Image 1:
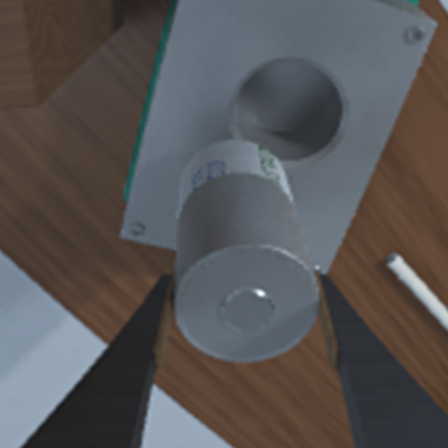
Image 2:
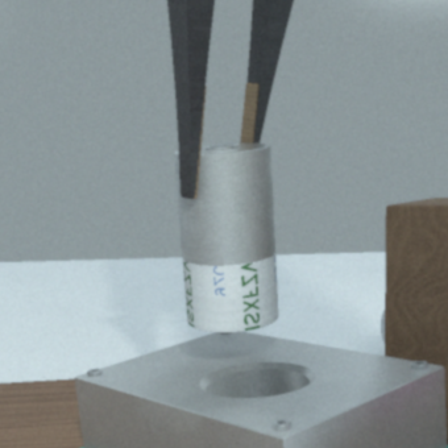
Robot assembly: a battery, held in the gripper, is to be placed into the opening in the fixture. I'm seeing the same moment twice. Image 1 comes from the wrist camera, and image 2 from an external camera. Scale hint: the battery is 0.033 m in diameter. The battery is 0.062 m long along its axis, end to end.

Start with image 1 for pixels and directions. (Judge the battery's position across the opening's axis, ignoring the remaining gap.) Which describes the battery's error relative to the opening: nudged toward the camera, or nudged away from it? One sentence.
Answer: It's nudged away from the camera.
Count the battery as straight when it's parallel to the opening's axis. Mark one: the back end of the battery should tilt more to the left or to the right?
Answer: left
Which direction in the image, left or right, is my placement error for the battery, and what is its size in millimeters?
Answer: Left, 20 mm
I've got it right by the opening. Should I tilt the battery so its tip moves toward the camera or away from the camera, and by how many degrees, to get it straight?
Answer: Tip toward the camera, 2.9°
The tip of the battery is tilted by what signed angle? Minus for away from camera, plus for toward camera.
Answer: -2.9°
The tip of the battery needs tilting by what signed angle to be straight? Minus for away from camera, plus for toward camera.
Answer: +2.9°
